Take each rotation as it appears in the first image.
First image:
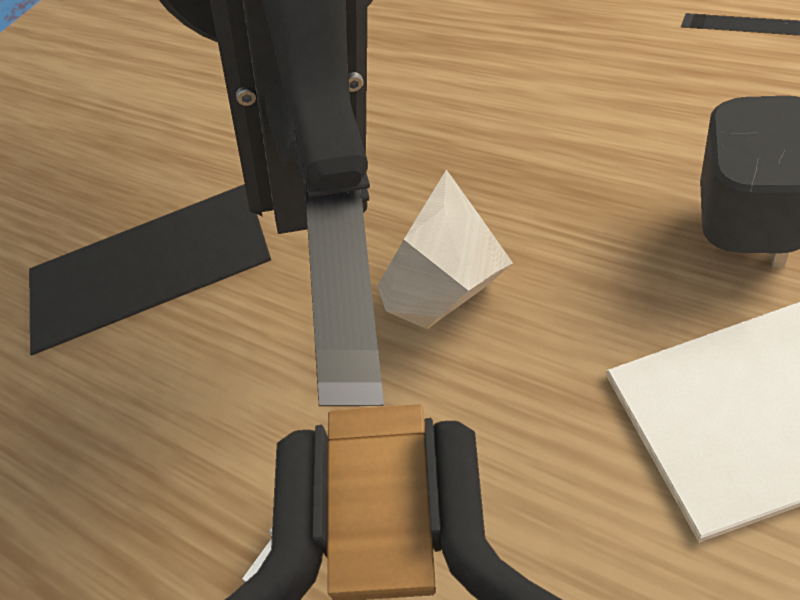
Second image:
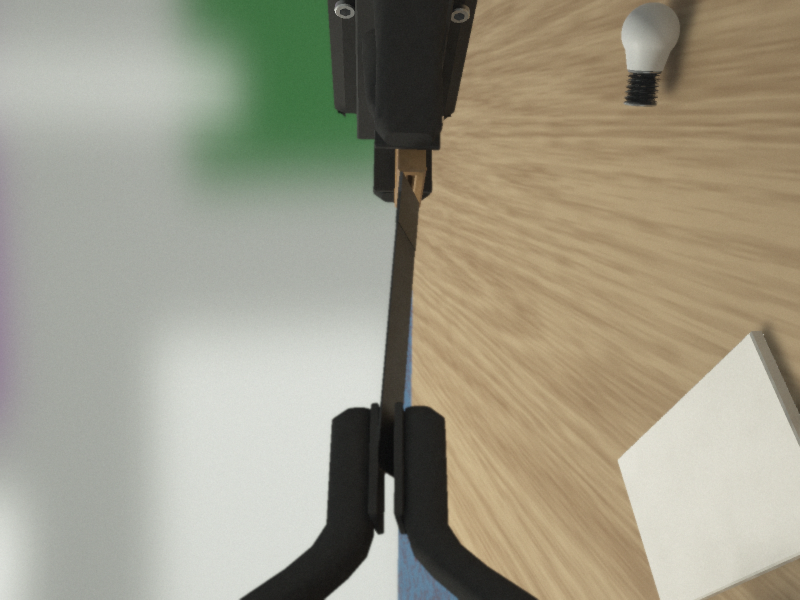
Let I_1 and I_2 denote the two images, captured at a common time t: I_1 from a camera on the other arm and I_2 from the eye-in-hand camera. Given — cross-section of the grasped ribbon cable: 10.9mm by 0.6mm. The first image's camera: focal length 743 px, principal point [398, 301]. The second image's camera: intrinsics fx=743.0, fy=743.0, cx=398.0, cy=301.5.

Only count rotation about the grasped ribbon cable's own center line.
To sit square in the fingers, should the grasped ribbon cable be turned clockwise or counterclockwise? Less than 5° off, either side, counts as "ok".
Counterclockwise

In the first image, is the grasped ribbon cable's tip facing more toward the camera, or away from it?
Toward

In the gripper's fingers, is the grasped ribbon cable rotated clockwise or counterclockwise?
Clockwise
